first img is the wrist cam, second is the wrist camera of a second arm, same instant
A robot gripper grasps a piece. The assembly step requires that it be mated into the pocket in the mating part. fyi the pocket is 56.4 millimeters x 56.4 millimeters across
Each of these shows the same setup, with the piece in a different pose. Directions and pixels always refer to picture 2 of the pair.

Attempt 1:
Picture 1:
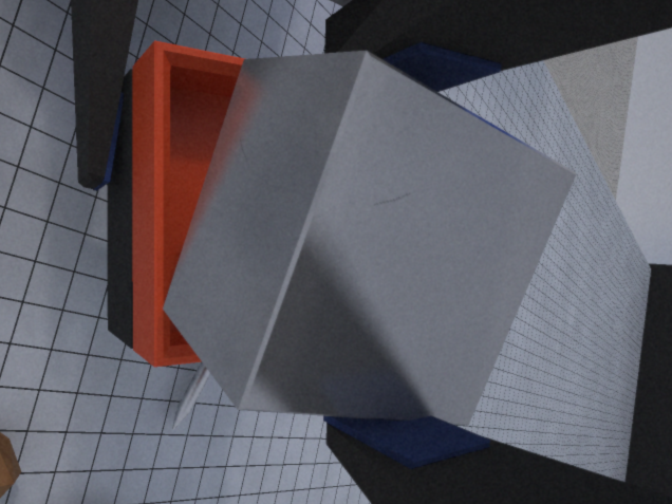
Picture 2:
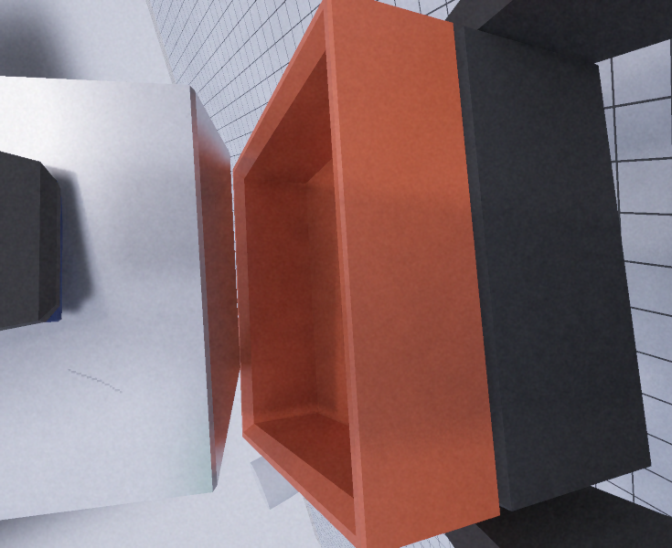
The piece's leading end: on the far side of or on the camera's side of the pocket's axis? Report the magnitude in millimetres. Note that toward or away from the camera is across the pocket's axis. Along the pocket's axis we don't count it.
2 mm to the far side
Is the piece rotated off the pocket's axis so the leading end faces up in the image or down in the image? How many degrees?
1.3 degrees up
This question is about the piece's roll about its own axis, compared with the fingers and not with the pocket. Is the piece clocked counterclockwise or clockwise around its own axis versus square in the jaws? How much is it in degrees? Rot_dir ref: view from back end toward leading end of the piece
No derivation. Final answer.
13.4 degrees clockwise
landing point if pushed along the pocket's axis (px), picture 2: (267, 275)
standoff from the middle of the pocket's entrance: 7 mm

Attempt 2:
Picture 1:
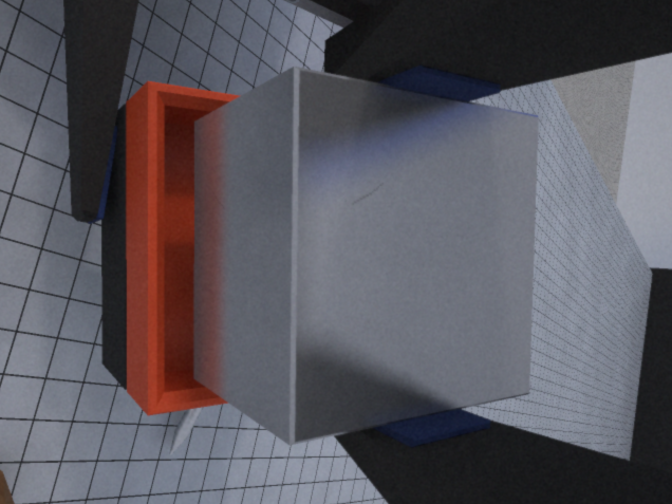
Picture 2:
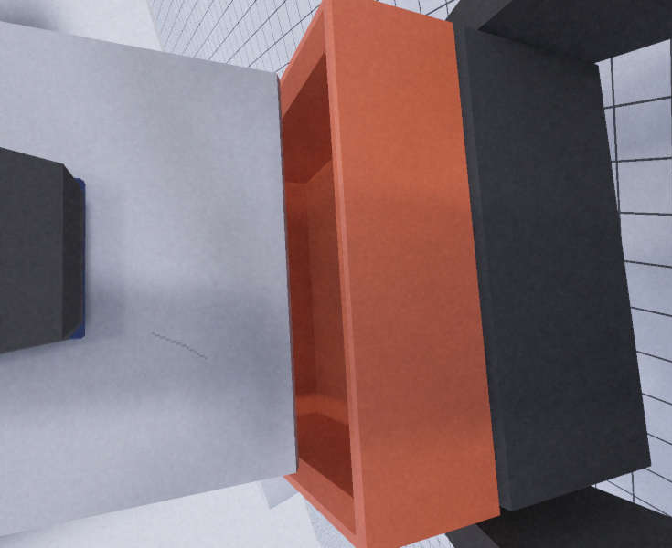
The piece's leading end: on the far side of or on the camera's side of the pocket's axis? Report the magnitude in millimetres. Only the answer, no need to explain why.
0 mm
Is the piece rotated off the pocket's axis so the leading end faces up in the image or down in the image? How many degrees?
0.0 degrees
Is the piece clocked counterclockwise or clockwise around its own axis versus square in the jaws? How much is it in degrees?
0.0 degrees
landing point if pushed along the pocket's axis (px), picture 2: (271, 284)
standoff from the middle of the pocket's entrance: 4 mm

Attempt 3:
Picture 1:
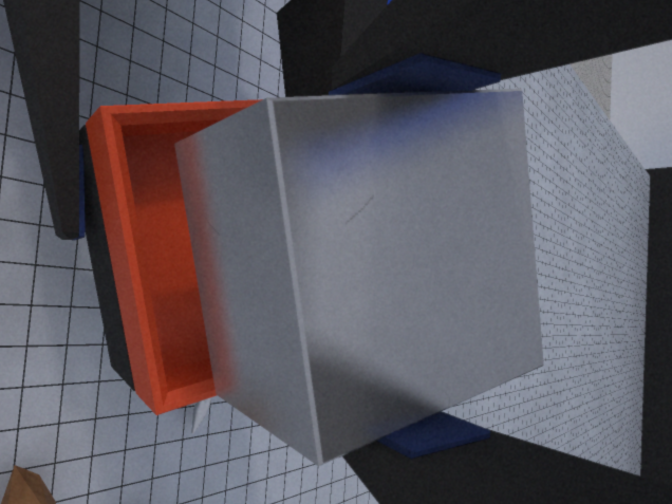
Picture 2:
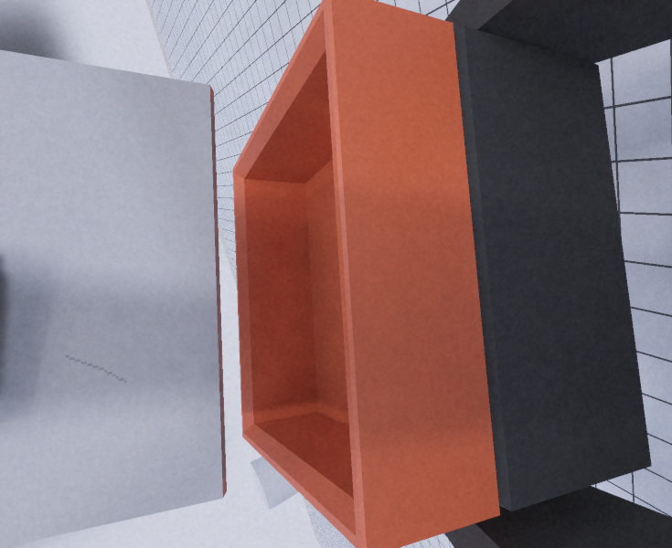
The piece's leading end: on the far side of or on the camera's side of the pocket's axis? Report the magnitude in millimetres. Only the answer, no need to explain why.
2 mm to the far side
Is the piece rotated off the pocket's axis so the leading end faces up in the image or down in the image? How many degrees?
0.0 degrees
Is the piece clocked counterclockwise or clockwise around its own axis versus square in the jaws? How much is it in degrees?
10.0 degrees counterclockwise
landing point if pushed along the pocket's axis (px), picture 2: (268, 295)
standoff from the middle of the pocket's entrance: 12 mm

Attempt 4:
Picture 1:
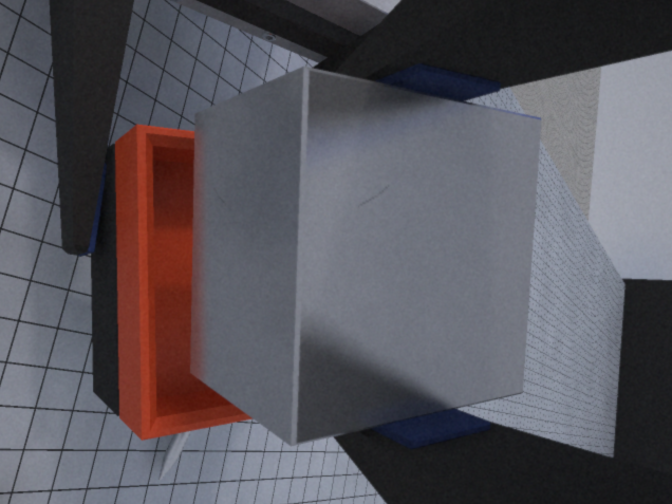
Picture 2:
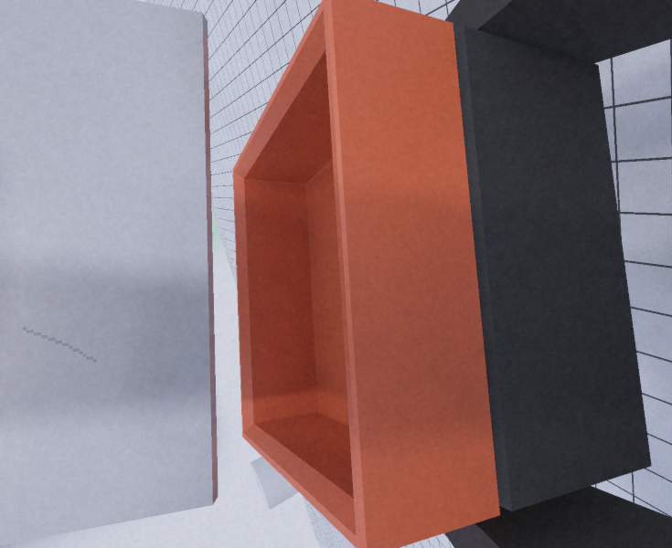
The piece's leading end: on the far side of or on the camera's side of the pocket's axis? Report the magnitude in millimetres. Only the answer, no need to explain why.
7 mm to the camera's side
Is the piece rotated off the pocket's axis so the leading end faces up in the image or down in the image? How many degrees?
0.1 degrees up
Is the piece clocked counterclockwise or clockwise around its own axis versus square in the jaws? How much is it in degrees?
0.0 degrees
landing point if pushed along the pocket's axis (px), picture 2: (282, 273)
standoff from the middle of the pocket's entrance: 12 mm
